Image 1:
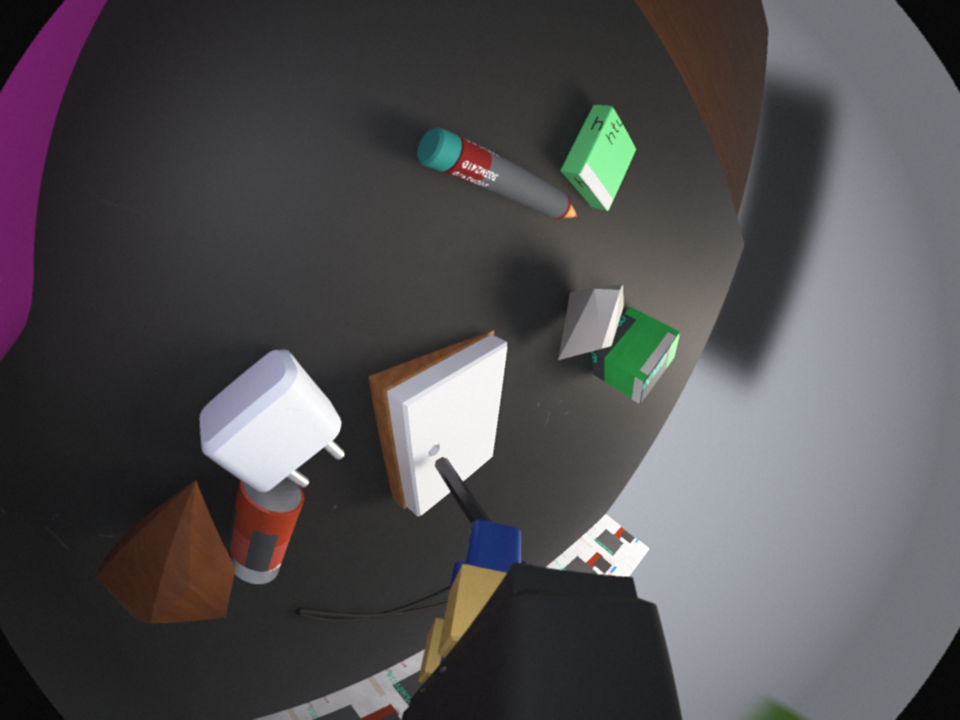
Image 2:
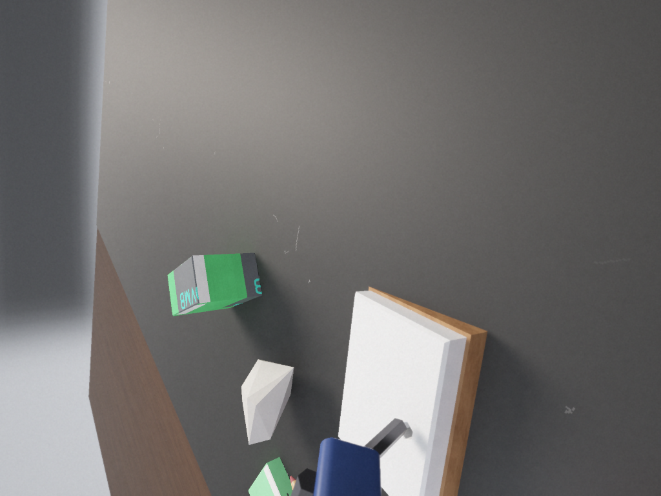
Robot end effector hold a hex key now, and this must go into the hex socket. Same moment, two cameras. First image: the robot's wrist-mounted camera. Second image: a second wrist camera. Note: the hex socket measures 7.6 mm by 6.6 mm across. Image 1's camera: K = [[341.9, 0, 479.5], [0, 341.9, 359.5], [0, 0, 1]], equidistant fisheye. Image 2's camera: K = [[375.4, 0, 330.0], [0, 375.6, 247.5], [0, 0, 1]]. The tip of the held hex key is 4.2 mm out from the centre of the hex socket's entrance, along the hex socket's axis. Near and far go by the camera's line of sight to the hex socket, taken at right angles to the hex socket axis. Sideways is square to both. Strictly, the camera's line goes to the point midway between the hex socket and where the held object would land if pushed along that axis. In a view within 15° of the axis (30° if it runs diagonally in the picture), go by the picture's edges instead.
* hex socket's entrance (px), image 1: (434, 450)
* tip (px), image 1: (440, 461)
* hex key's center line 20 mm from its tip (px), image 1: (461, 493)
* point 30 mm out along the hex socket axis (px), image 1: (484, 489)
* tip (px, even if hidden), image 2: (400, 425)
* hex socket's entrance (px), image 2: (406, 430)
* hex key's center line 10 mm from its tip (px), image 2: (387, 437)
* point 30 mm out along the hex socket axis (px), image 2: (346, 451)
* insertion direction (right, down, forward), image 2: [0.85, 0.00, 0.52]
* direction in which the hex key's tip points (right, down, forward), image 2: [0.65, -0.13, 0.75]
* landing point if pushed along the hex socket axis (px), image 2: (407, 423)
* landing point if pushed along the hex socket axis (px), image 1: (434, 456)
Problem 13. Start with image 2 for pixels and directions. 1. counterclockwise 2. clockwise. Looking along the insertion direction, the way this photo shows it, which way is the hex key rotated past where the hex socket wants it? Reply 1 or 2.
2
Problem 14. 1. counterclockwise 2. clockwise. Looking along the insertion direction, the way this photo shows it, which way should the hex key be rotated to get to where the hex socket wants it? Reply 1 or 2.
1
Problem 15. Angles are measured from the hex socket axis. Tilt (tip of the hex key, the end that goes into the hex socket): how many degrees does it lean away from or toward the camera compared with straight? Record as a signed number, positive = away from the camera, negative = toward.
11°
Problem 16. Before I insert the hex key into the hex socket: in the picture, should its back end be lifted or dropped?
Lifted
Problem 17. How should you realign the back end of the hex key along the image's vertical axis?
Tilt it up
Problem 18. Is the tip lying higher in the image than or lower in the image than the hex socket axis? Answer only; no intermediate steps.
higher
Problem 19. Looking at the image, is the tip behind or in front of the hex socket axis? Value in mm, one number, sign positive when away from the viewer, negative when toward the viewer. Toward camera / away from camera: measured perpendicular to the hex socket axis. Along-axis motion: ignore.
-3
